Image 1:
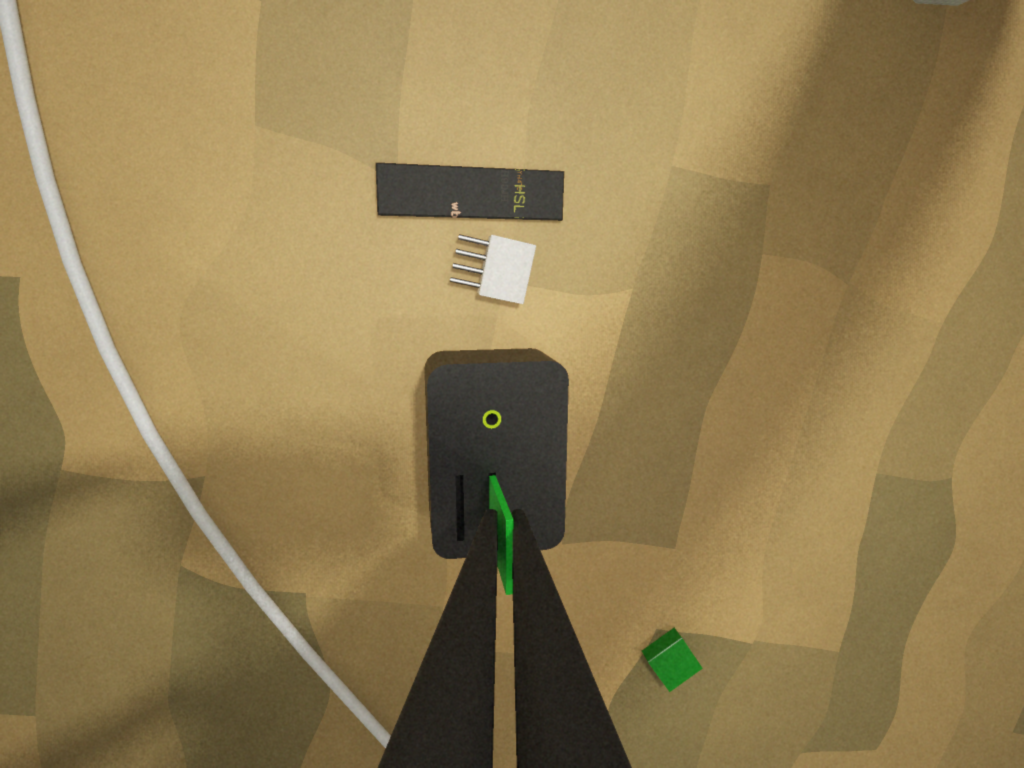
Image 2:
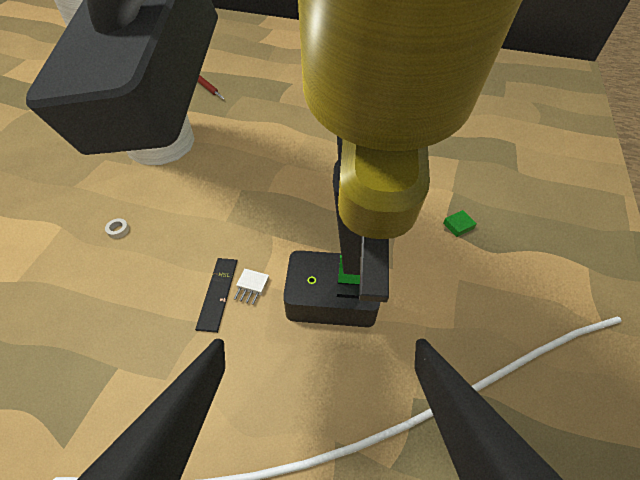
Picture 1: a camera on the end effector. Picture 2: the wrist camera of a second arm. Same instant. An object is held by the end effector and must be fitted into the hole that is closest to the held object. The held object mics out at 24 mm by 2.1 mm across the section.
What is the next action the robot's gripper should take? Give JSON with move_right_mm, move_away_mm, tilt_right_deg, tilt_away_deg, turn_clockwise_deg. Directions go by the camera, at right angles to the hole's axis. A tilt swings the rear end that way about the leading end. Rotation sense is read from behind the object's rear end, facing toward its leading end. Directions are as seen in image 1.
{"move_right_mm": 0.2, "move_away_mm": 0.1, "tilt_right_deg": 0, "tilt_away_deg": 0, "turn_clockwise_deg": 0}
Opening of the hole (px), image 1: [492, 505]
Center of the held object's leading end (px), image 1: [492, 507]
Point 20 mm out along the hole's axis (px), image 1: [502, 534]
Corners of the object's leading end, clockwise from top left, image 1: [489, 475], [495, 475], [495, 539], [489, 539]
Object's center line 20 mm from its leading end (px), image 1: [502, 537]
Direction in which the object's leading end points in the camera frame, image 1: [-0.18, -0.21, 0.96]
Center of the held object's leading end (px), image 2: [354, 282]
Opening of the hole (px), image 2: [354, 283]
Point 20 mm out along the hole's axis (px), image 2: [356, 268]
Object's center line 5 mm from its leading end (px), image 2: [354, 278]
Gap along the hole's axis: 1.5 mm
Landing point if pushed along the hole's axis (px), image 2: [354, 283]
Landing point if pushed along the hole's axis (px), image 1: [491, 505]
